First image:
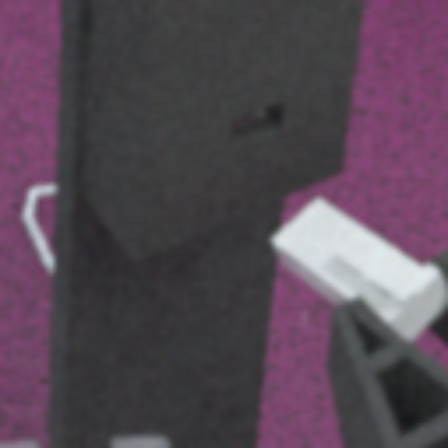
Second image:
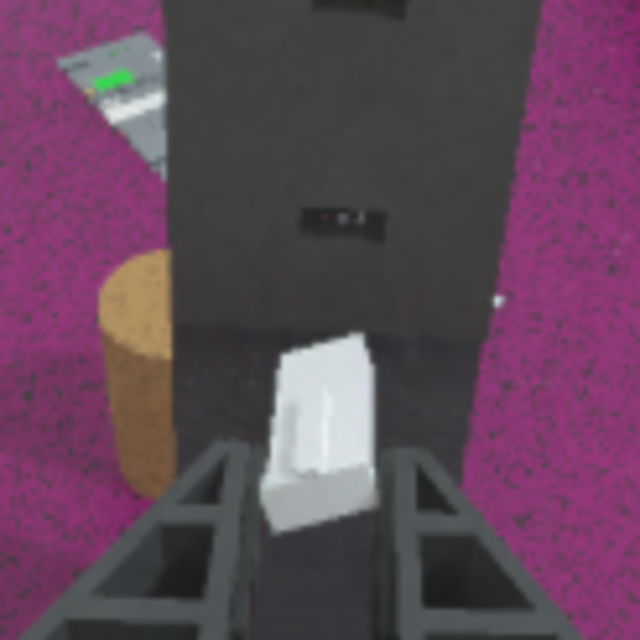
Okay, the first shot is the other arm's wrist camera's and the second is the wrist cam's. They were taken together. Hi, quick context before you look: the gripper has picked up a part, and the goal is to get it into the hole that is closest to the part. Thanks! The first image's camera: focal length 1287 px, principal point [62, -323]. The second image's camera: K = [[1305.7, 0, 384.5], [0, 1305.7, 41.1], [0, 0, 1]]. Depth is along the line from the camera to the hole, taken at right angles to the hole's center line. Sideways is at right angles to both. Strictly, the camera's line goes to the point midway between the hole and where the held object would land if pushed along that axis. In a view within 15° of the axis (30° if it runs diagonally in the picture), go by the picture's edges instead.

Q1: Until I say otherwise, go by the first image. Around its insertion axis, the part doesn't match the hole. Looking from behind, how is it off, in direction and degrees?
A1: Counter-clockwise by 21°

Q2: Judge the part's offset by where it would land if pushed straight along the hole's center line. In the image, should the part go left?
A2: No

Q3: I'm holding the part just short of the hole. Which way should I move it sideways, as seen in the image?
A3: Right.

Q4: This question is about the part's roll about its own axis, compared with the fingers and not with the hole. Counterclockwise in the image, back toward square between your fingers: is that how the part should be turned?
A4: No

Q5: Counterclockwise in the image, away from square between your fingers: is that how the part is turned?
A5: Yes

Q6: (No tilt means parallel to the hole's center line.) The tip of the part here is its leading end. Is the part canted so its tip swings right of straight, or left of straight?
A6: Left

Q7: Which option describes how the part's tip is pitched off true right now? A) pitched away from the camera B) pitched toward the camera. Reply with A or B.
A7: A

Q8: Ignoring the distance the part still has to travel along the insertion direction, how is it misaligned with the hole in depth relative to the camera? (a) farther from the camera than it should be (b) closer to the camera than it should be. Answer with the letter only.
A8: a

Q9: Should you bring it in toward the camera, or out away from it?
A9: In toward the camera
